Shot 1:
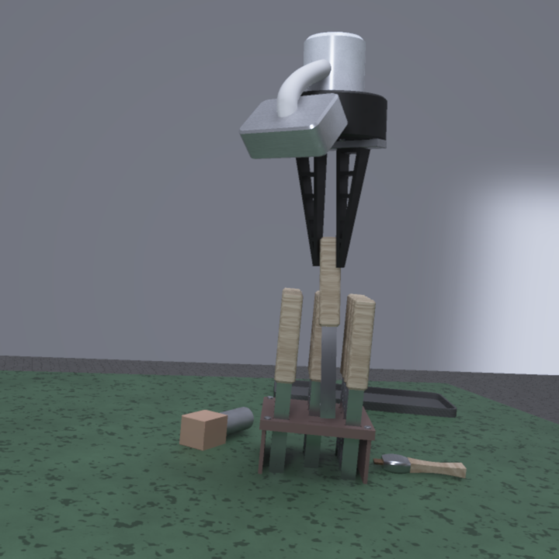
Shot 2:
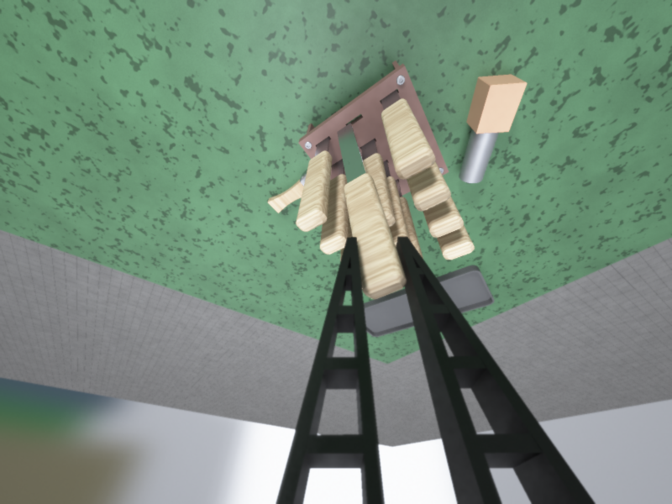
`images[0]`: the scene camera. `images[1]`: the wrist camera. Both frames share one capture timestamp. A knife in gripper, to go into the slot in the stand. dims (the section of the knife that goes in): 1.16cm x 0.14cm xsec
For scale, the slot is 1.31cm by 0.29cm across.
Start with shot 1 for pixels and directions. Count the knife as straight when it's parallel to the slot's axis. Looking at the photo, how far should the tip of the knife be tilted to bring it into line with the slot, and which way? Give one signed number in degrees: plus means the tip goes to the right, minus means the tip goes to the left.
-4°

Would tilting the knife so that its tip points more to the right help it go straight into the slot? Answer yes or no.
no

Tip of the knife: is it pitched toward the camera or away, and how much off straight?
Toward, 6°

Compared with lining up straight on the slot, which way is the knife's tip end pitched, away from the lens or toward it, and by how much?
Toward the lens, 6°

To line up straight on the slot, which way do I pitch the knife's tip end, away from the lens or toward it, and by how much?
Away from the lens, 6°

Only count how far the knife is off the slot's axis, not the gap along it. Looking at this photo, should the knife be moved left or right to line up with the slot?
It should be moved left.
